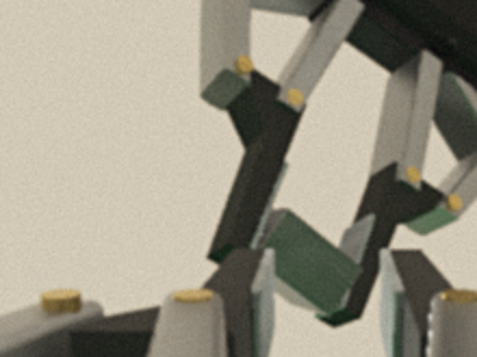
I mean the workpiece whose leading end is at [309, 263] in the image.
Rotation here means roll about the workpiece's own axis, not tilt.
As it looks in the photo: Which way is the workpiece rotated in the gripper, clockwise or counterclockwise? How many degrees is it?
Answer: 8 degrees clockwise

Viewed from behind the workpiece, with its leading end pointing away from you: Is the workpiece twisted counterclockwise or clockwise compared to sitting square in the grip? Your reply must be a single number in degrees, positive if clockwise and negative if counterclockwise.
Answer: -8

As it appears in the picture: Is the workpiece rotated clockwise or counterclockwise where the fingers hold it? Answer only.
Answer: Clockwise

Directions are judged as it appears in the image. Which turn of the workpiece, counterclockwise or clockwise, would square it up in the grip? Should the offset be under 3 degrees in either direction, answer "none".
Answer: Counterclockwise
